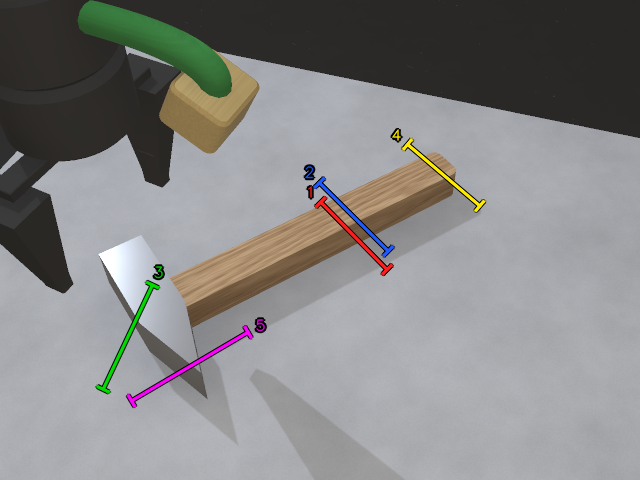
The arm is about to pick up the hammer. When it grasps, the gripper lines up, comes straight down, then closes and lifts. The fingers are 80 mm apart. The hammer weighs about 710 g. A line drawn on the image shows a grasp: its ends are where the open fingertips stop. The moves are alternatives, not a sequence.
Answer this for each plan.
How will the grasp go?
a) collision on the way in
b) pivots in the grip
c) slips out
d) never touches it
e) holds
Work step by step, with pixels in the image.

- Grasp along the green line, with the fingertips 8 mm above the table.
Open fingertips: [103, 389] and [152, 285]
Way in: a finger hits the hammer at [142, 253].
Answer: a

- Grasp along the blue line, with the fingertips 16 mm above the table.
Open fingertips: [319, 182] and [388, 251]
Way in: clear.
The fingers overlap it by 6 mm from their tips.
Width at the pads: 26 mm
Once gripped, the pads press on it head-on.
Weight: about 710 g
Center of mass: [173, 297], 133 mm horizontally from the middle of where it's gripped
That's more twist than the pads can resist.
Answer: b
